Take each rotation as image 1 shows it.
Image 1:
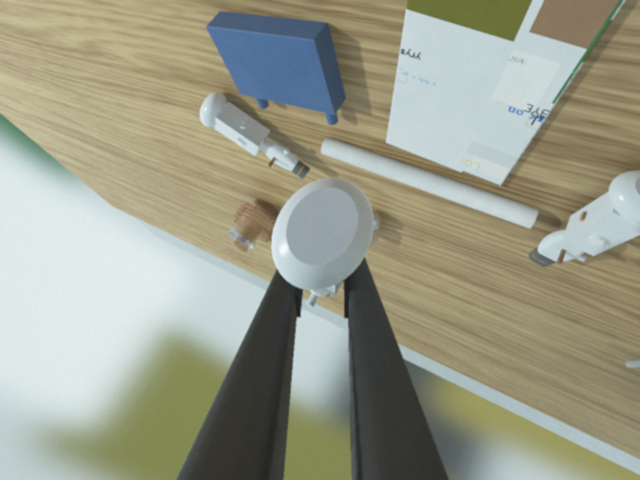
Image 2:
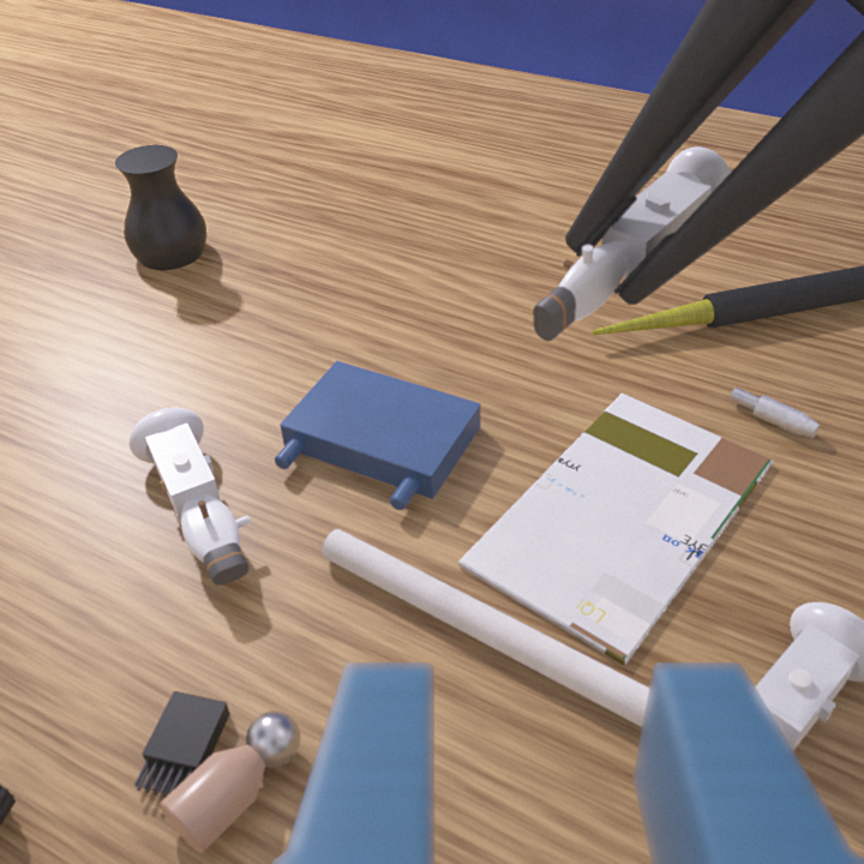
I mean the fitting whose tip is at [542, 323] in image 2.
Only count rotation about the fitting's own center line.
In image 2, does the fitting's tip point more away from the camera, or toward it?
toward
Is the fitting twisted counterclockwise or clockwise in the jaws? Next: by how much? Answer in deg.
clockwise, 28 deg
